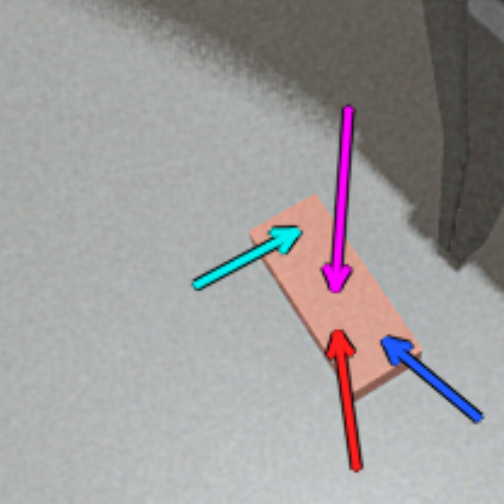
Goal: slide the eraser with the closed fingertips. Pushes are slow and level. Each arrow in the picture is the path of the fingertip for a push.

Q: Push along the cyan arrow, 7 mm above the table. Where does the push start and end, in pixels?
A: From (196, 284) to (295, 232)

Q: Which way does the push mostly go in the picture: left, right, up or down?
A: right

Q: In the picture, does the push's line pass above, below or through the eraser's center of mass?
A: Above it

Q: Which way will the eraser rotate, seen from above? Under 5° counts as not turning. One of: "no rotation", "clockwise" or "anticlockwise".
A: clockwise
